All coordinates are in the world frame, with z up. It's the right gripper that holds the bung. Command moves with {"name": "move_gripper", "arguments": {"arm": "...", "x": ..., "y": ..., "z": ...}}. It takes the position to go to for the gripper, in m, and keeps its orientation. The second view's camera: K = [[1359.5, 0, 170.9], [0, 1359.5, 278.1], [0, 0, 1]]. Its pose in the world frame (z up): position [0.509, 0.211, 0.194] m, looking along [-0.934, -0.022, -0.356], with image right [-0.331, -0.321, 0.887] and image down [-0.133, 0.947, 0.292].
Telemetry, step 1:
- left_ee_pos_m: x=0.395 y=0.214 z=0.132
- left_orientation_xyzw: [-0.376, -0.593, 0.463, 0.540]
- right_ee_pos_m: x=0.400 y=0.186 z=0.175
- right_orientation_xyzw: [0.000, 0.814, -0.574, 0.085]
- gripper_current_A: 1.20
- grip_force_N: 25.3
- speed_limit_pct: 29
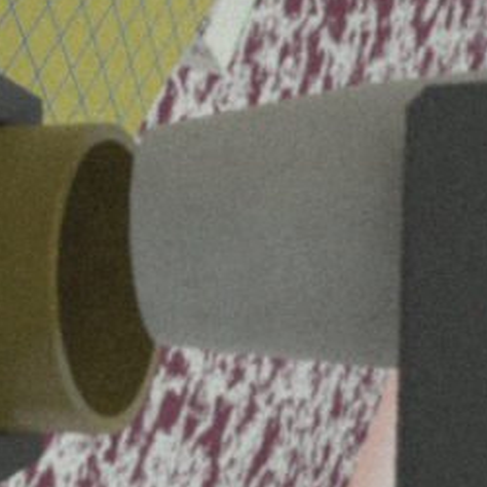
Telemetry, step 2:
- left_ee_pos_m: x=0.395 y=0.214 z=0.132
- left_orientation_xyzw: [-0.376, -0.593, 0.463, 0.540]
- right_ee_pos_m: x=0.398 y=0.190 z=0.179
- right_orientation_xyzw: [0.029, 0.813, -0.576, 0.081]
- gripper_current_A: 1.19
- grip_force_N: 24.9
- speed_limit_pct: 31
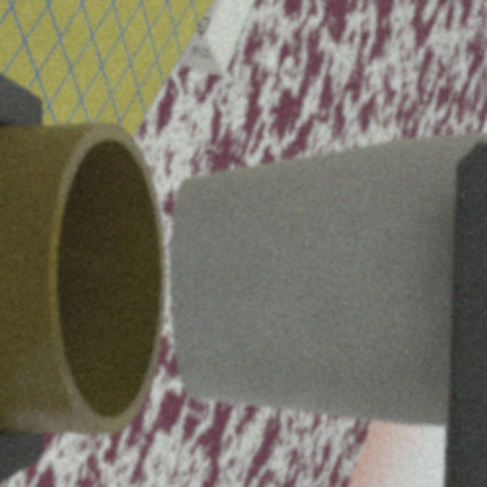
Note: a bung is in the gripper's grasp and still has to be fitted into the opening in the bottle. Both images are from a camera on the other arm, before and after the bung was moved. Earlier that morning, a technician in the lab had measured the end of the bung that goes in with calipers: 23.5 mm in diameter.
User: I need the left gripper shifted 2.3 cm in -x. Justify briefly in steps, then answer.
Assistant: Now at x=0.395 y=0.214 z=0.132
Move by x=-0.023 y=0.000 z=0.000
x: 0.395 - 0.023 = 0.372
y: 0.214 + 0.000 = 0.214
z: 0.132 + 0.000 = 0.132
Answer: {"name": "move_gripper", "arguments": {"arm": "left", "x": 0.372, "y": 0.214, "z": 0.132}}
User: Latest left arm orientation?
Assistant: [-0.376, -0.593, 0.463, 0.540]
